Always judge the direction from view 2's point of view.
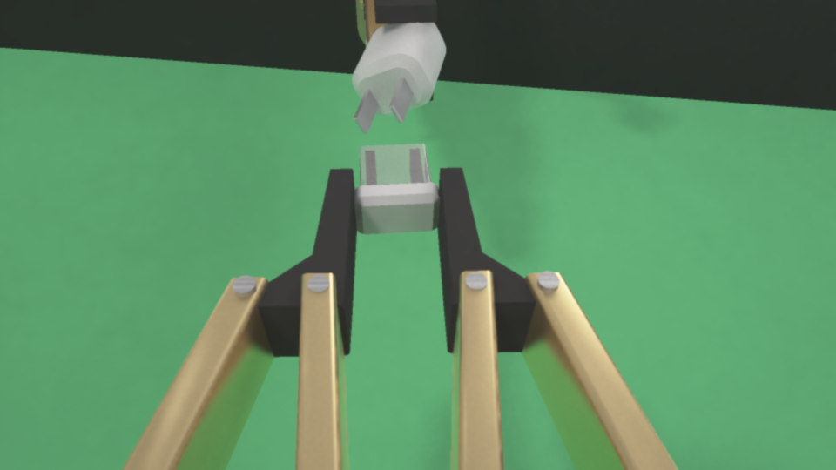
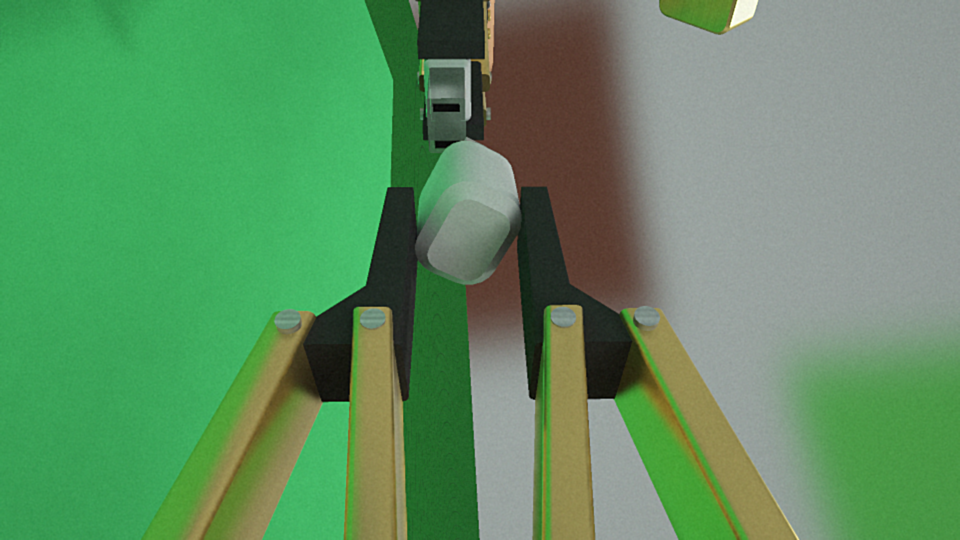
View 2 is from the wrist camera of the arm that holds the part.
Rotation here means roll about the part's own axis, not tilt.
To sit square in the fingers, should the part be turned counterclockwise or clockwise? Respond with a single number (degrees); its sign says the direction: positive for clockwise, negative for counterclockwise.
-28

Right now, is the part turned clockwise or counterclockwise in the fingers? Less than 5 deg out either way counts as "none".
clockwise
